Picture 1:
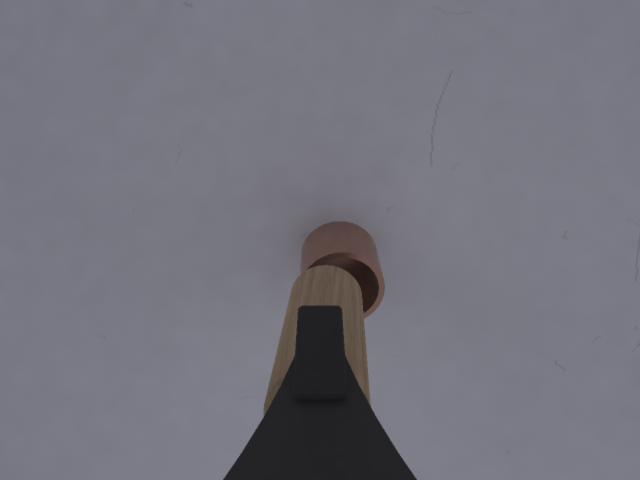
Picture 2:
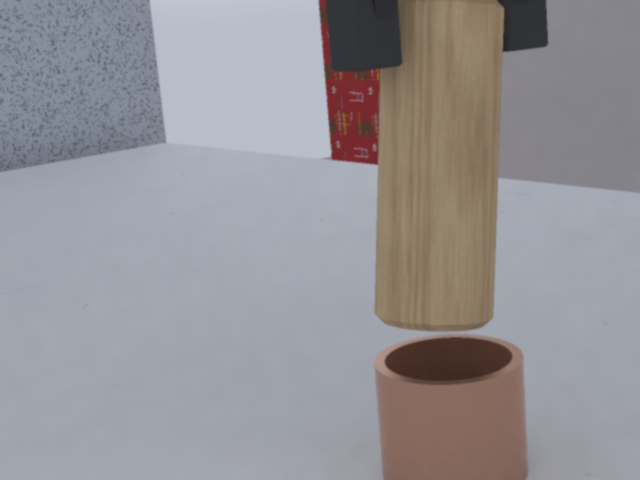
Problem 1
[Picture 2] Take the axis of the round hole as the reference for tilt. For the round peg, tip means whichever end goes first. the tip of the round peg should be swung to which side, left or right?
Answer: right

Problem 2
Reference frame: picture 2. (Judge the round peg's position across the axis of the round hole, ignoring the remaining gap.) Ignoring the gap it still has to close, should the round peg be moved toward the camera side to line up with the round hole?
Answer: Yes

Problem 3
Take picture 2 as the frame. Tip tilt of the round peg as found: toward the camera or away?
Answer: As found, the tip is tilted 8° toward the camera.

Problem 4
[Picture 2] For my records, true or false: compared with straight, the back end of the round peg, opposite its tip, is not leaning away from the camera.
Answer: False

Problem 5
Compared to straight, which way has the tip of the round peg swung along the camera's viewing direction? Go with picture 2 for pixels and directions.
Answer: Toward the camera

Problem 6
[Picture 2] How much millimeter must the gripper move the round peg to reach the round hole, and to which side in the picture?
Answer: 2.3 mm to the right
